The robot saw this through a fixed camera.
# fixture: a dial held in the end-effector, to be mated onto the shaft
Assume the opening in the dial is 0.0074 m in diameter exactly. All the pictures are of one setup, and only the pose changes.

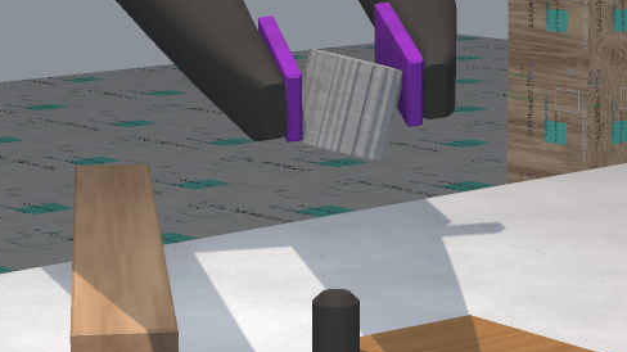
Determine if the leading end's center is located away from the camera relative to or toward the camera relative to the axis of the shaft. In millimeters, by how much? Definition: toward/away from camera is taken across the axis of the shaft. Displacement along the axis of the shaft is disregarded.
Toward, 1 mm

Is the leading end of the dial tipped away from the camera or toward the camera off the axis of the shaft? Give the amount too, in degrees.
Toward, 6°

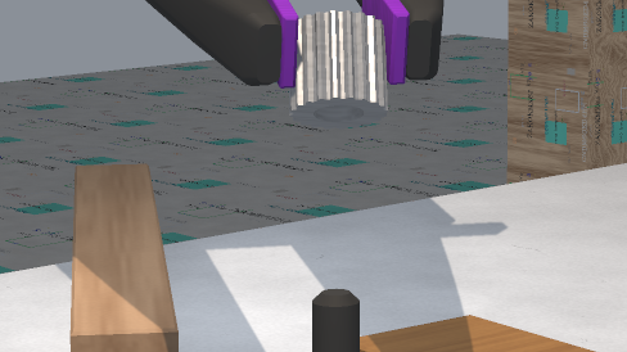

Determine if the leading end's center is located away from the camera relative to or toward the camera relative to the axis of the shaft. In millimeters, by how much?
Toward, 3 mm

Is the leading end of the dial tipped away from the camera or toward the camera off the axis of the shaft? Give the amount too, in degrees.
Toward, 27°

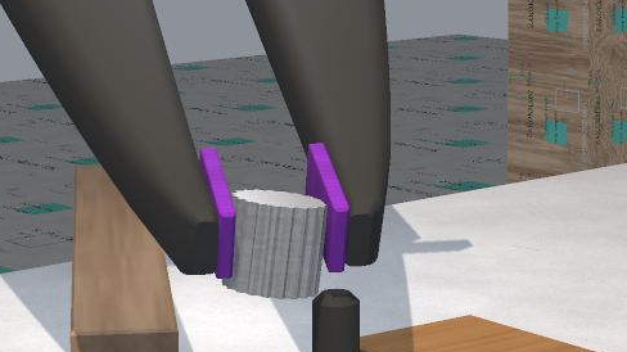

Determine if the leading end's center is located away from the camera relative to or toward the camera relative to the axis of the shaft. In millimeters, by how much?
Toward, 2 mm

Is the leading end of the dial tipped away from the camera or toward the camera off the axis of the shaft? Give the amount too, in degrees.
Toward, 2°

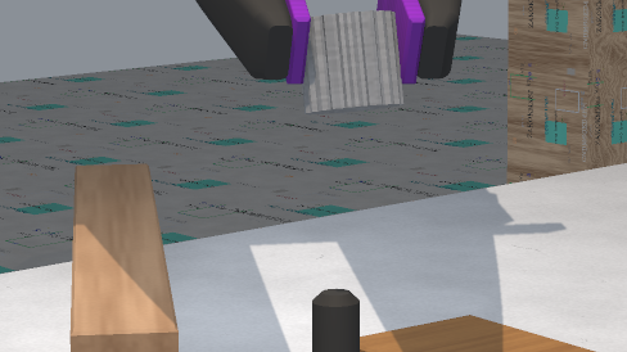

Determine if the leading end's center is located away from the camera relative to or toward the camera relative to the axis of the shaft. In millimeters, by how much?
Toward, 7 mm

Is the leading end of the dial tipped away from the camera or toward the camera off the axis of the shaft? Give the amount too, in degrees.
Toward, 11°

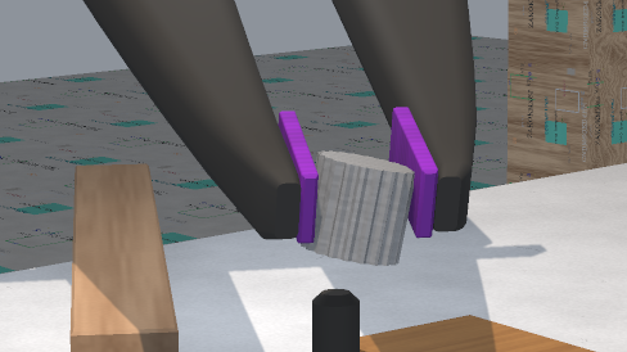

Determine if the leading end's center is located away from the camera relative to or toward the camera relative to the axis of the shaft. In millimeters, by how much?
Toward, 12 mm

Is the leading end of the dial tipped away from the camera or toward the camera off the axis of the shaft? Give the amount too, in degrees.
Toward, 3°

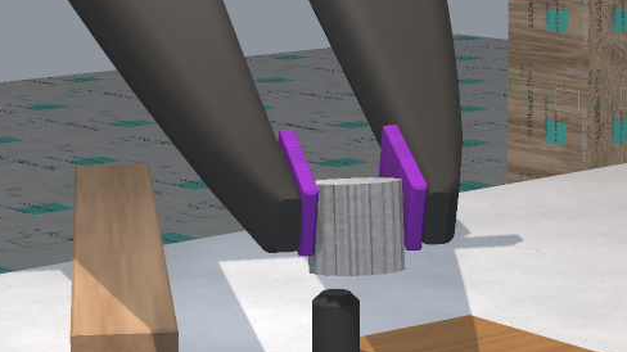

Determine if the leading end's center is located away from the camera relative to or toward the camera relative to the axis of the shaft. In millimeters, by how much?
Away, 1 mm

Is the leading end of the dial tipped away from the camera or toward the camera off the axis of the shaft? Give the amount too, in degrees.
Toward, 6°

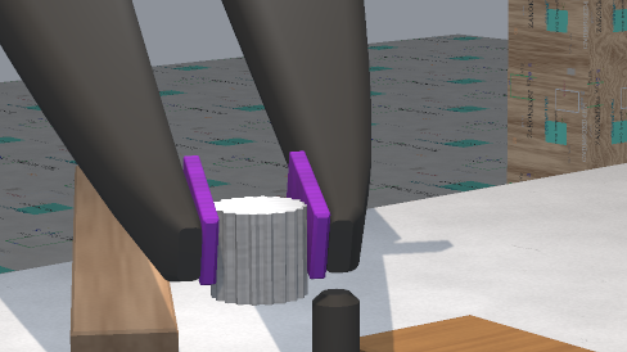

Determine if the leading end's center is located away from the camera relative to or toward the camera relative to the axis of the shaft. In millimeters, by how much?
Toward, 2 mm

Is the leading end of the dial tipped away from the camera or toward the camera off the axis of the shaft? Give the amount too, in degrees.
0°

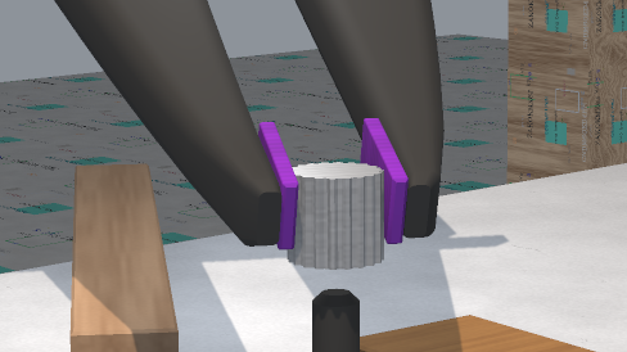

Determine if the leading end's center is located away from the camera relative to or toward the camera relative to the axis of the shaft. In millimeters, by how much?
0 mm

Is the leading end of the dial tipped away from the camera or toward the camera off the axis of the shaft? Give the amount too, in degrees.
0°
